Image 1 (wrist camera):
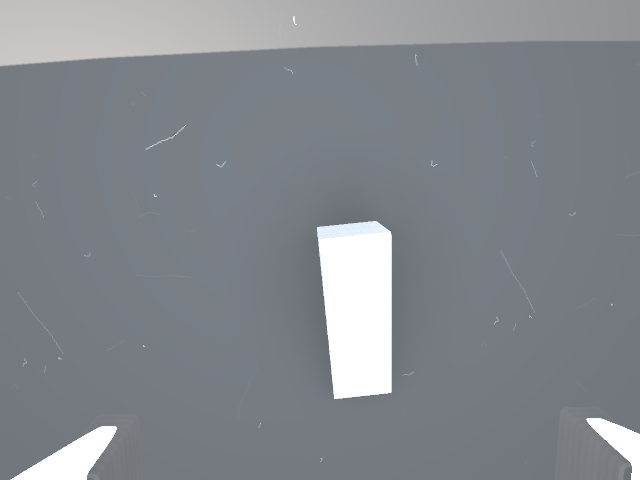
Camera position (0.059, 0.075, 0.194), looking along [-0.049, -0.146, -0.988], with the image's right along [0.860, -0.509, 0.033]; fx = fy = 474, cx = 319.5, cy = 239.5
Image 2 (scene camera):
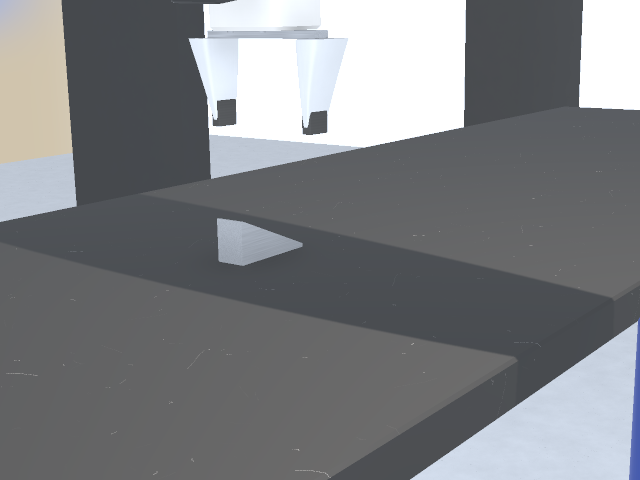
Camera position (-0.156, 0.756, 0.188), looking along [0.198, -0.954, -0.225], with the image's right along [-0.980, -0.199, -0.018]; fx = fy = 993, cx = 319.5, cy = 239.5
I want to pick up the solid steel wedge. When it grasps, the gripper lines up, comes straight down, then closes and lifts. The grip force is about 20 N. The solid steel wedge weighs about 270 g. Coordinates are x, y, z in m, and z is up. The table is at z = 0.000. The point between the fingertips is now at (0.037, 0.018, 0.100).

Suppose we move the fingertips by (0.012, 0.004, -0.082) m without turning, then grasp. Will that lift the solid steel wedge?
Yes.
